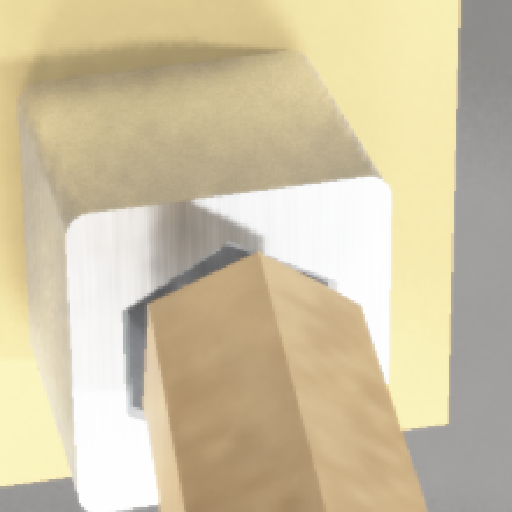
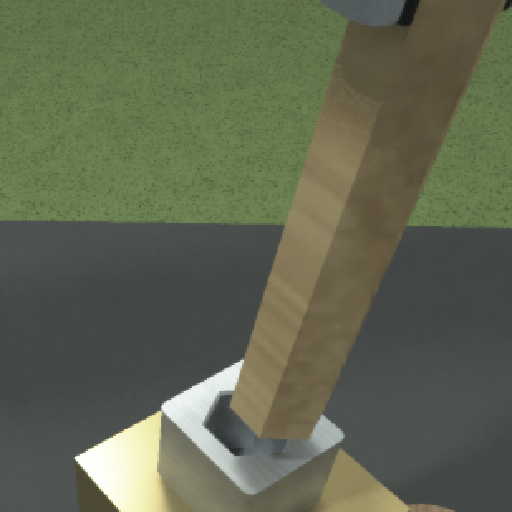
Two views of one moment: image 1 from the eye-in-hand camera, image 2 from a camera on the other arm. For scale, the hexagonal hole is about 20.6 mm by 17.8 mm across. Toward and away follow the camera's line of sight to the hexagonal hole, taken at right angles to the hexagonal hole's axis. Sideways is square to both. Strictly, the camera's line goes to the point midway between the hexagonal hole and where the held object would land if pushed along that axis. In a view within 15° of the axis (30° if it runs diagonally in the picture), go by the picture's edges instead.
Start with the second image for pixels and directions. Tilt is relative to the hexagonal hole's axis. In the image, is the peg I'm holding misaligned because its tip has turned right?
No
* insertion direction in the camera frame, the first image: [-0.13, -0.39, 0.91]

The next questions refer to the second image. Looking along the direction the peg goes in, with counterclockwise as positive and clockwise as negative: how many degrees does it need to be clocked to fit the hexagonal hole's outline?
4°

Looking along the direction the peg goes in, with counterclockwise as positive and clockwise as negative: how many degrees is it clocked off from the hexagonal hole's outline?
-4°
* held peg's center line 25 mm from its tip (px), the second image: [312, 313]
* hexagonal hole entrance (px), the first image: [231, 348]
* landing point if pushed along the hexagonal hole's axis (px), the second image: [269, 435]
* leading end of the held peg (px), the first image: [251, 355]

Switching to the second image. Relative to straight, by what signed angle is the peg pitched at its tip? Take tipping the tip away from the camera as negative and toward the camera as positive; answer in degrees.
+6°
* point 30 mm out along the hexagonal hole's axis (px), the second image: [273, 319]
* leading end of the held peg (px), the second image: [276, 408]

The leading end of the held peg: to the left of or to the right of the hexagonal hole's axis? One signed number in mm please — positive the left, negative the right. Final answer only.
-4.7
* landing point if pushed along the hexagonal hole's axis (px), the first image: [224, 296]

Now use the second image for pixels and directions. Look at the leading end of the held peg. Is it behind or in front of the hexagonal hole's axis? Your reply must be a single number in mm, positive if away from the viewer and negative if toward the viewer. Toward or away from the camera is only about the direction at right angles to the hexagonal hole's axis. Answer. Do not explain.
-3.0
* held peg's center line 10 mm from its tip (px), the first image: [268, 428]
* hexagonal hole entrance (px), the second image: [251, 421]

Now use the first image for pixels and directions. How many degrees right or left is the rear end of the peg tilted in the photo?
7° left.

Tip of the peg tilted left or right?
Right
